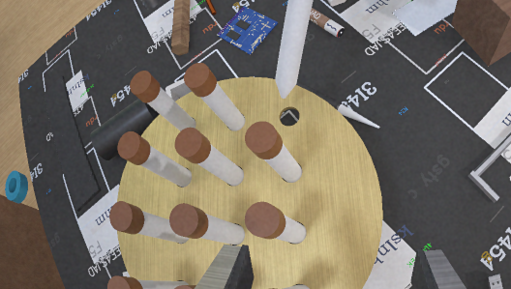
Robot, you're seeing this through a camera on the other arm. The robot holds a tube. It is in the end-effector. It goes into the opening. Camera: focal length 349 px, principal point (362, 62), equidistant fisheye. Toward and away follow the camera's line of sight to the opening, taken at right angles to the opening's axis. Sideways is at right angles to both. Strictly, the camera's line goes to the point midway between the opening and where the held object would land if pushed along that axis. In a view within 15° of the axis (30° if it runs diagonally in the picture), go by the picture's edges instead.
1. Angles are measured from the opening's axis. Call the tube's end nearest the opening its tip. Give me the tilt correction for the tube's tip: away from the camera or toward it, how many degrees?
Away from the camera, 18°
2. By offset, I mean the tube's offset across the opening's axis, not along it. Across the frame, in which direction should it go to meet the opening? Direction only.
left
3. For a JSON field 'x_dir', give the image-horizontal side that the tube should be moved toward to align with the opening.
left
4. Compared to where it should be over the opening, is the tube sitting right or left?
right
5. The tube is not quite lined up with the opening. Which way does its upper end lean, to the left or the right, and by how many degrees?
To the right, 30°
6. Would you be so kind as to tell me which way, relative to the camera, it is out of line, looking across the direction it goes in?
Away from the camera
